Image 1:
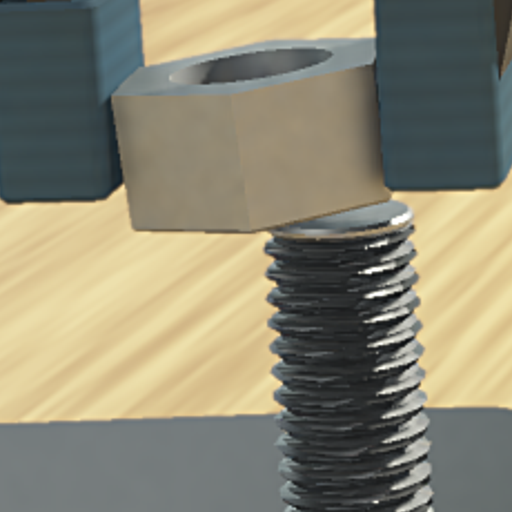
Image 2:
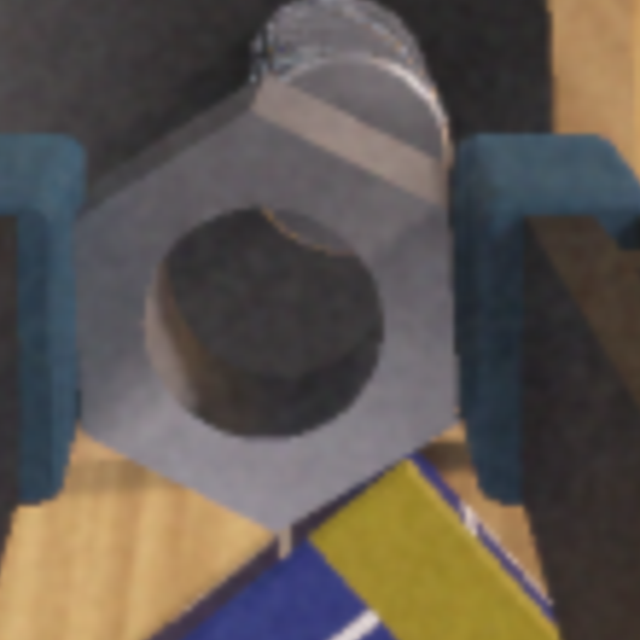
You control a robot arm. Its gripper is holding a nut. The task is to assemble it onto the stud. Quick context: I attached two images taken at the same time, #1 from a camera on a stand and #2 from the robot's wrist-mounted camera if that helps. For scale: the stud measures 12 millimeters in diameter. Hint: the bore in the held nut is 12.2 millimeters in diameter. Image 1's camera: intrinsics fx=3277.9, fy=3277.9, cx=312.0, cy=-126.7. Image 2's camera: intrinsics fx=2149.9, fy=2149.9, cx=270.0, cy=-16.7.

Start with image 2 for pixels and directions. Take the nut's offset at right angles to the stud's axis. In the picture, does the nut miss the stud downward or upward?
It misses downward in the picture.

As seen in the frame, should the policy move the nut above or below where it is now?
Above

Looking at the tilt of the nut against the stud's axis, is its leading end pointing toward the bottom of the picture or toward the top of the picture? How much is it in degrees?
0 degrees

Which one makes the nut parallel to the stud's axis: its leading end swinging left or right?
left

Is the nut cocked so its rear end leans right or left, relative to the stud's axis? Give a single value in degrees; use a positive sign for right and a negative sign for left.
-4
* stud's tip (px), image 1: [337, 212]
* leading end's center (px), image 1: [270, 200]
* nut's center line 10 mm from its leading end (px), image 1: [251, 68]
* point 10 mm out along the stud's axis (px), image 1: [328, 82]
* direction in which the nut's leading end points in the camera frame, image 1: [0.14, 0.98, 0.11]
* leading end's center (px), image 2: [278, 269]
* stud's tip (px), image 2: [347, 155]
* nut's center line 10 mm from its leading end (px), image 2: [263, 323]
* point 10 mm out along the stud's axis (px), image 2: [354, 197]
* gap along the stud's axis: 2.4 mm
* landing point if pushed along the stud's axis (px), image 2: [278, 257]
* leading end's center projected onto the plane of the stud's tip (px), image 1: [273, 232]
